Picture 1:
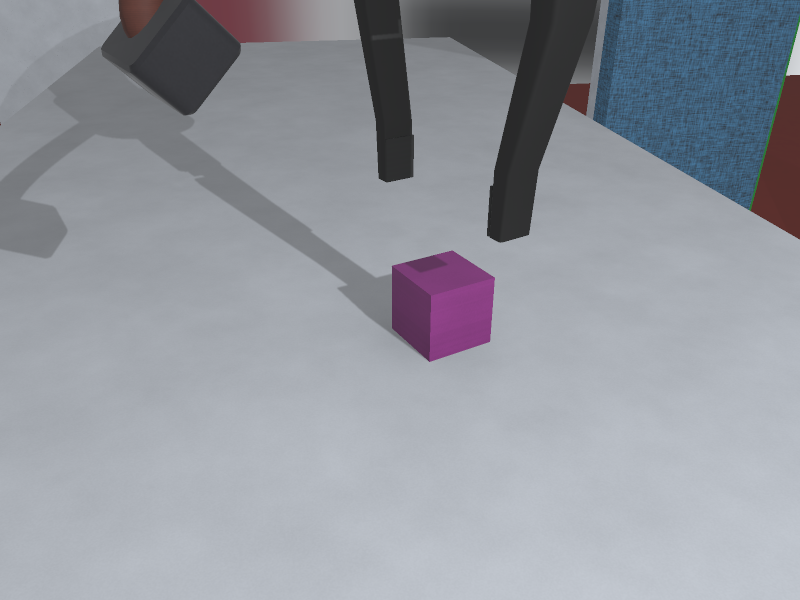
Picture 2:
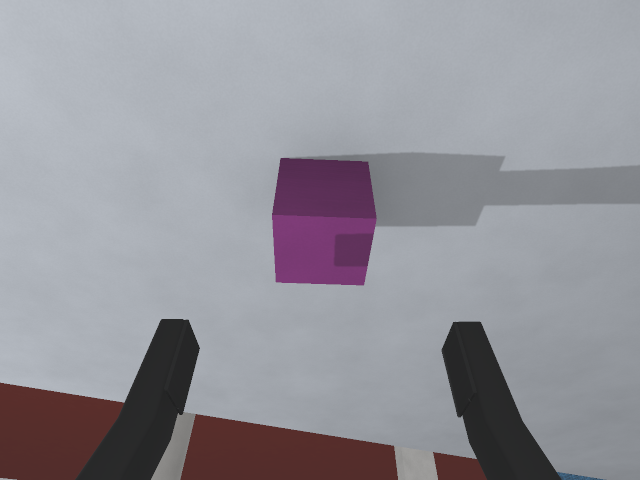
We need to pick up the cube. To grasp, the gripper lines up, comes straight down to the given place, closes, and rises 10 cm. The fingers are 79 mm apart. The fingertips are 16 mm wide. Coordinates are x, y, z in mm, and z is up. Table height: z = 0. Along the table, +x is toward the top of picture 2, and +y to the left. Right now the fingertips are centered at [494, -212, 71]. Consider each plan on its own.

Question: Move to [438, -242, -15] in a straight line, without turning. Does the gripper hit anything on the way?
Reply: Yes.

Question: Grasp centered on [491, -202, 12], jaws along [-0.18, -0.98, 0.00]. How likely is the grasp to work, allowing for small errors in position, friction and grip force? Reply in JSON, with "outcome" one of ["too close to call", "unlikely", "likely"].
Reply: {"outcome": "likely"}

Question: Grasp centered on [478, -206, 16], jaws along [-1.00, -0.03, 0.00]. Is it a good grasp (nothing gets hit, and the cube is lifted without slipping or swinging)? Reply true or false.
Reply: true

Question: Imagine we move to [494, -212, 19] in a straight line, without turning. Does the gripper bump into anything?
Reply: No.

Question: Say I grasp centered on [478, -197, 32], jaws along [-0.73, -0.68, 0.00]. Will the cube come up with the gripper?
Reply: No

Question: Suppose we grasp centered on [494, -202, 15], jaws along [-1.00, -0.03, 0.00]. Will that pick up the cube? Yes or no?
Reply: Yes

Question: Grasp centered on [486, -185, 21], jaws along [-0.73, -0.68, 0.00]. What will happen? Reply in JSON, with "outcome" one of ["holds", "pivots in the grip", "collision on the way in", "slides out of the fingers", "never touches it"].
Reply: {"outcome": "slides out of the fingers"}

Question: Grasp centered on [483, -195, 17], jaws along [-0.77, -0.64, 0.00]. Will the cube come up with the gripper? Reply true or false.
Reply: false

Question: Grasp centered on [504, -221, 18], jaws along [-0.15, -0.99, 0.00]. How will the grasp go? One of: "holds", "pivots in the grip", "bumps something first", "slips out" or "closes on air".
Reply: holds

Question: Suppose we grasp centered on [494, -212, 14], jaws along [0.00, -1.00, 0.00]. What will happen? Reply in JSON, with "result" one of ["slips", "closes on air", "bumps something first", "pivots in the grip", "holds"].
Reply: {"result": "holds"}
